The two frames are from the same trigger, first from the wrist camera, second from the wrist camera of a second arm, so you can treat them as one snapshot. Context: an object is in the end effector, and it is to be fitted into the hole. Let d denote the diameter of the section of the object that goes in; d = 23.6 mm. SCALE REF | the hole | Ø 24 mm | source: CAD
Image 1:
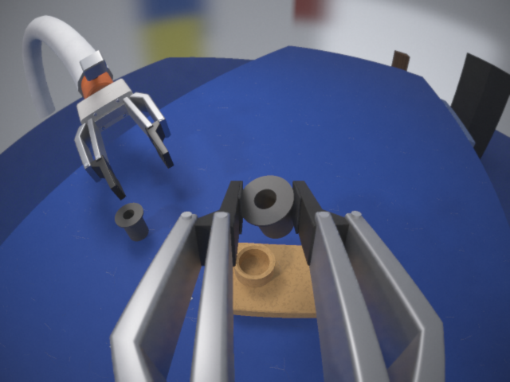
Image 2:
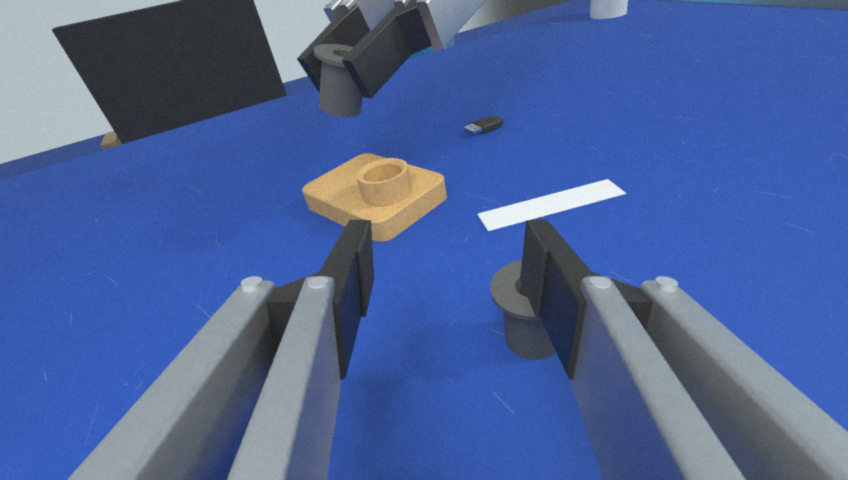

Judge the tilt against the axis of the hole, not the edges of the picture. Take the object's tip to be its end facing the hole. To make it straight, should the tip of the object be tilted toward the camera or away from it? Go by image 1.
The tip should be tilted 13° toward the camera.
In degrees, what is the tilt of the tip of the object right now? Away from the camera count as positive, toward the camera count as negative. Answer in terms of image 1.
+13°
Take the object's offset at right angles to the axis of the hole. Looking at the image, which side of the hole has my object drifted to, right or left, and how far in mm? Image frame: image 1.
Right, 14.5 mm
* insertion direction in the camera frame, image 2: [0.16, 0.80, 0.58]
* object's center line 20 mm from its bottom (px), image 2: (343, 73)
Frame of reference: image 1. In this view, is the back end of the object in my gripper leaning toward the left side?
Yes
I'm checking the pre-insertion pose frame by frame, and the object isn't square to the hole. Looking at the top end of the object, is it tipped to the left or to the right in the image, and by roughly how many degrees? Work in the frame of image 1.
To the left, about 16°
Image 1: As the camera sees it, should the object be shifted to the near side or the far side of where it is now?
the near side
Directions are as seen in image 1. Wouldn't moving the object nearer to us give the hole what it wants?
Yes
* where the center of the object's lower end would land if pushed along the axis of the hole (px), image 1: (273, 253)
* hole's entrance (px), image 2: (381, 170)
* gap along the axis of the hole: 39.9 mm
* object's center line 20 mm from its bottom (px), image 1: (269, 207)
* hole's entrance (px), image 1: (254, 260)
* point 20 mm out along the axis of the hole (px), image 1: (254, 246)
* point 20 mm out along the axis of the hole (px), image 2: (374, 139)
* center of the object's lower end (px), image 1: (277, 222)
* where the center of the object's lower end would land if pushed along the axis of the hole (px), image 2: (358, 170)
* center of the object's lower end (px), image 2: (340, 108)
